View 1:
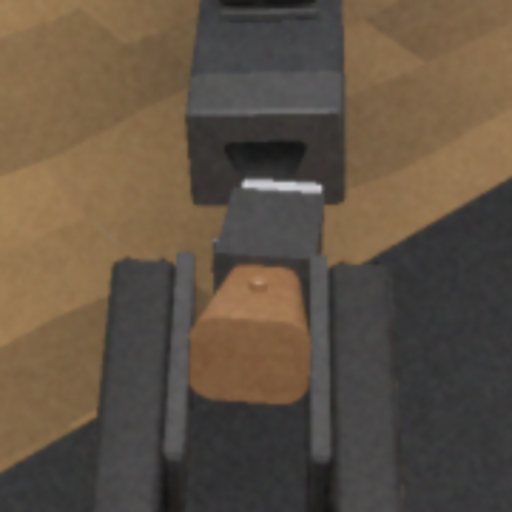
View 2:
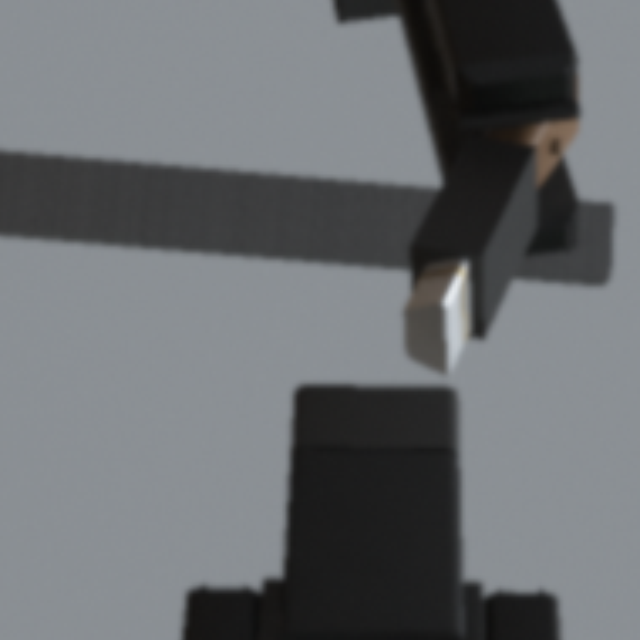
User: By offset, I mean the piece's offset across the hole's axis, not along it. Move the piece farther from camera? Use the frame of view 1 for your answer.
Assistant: Yes
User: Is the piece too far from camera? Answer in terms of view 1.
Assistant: No
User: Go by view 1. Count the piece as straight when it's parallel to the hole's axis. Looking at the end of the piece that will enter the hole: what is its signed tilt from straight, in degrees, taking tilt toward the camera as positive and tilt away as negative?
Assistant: -17°
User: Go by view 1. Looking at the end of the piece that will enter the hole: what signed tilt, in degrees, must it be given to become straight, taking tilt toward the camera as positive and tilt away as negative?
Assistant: 17°
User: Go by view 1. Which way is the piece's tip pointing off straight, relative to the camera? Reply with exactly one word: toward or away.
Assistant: away
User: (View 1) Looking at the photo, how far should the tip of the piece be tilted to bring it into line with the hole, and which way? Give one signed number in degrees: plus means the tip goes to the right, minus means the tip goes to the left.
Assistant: -3°
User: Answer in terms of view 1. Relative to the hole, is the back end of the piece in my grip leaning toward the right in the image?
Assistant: No
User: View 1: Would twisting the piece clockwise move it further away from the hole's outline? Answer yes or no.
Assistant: Yes
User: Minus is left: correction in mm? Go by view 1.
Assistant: -1.8 mm
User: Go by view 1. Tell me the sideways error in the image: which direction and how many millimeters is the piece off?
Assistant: Right, 1.8 mm
